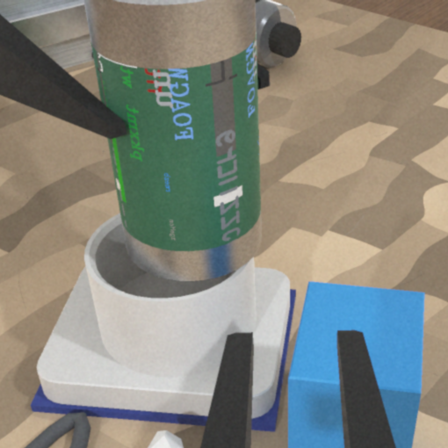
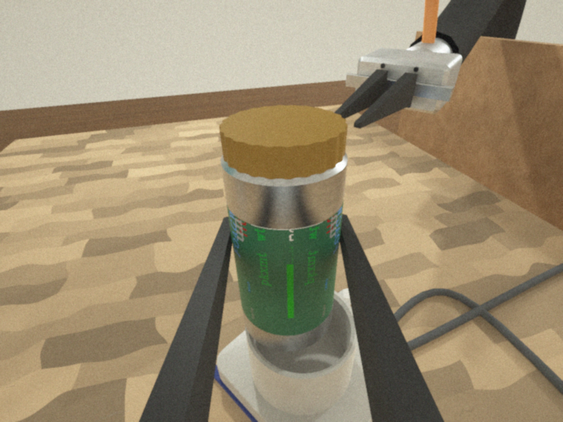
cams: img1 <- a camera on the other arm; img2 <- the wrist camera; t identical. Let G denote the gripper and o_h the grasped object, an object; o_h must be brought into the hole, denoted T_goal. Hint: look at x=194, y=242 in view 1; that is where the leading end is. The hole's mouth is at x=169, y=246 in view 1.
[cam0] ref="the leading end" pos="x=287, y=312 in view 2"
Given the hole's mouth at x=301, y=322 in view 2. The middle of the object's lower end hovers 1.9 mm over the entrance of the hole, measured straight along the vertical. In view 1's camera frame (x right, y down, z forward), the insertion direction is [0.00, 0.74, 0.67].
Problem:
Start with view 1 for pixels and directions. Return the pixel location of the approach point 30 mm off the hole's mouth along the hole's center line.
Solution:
x=161, y=181
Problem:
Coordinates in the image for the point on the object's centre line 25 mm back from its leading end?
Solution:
x=189, y=188
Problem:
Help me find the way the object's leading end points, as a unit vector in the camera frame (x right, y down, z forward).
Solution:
[0.00, 0.74, 0.67]
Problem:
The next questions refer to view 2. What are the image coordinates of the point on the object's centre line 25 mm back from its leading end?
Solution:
x=286, y=283
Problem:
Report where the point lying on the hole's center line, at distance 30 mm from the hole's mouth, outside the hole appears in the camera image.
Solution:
x=301, y=287
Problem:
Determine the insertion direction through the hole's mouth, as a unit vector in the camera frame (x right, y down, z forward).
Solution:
[0.02, 0.83, 0.56]
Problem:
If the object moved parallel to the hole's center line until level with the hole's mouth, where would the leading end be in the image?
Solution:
x=287, y=314
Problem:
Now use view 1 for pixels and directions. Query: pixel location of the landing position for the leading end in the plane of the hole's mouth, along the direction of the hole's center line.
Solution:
x=195, y=246
